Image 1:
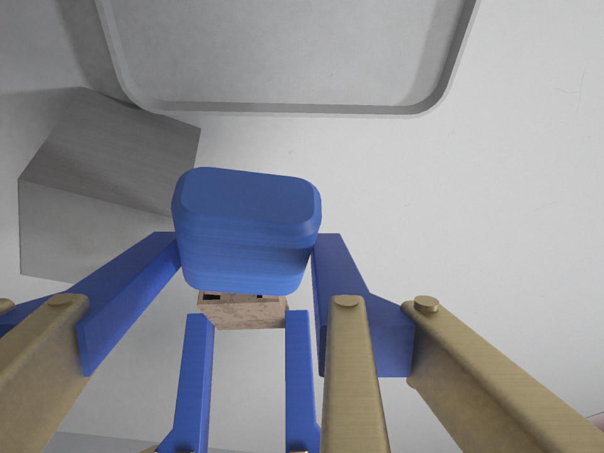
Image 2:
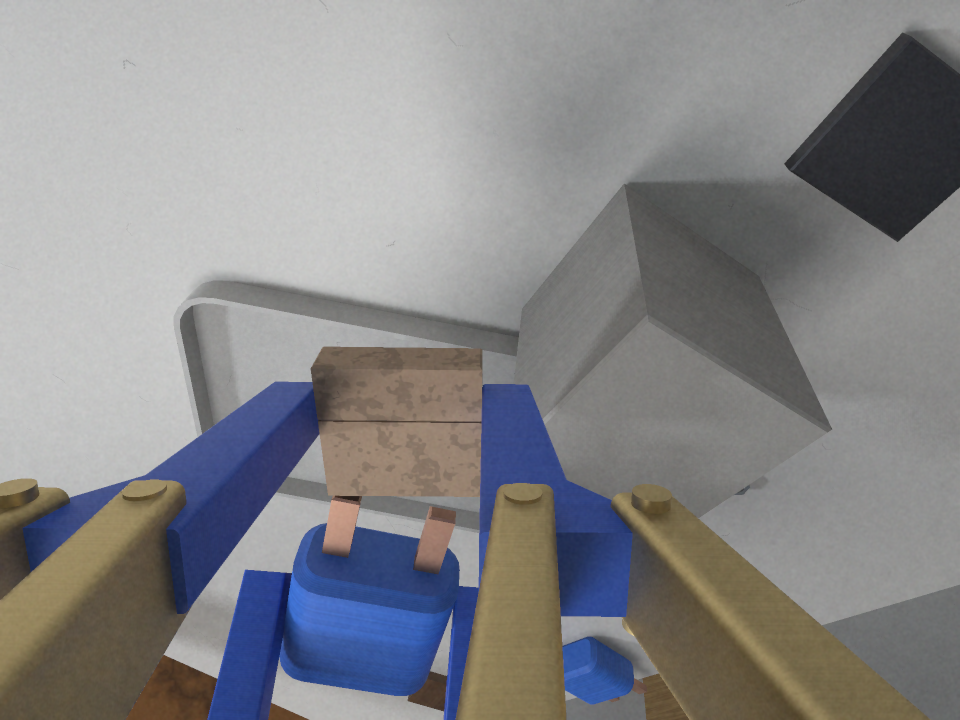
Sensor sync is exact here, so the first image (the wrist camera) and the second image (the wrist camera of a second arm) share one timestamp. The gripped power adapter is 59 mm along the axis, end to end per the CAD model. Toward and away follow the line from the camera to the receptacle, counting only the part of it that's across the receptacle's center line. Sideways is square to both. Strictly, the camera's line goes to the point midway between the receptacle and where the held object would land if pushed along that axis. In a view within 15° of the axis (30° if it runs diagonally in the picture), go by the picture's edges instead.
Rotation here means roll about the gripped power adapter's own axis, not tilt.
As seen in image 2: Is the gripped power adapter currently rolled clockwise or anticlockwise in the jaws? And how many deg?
0°

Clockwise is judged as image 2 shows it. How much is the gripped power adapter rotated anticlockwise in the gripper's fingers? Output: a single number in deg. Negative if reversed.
0

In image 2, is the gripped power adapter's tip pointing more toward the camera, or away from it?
Toward
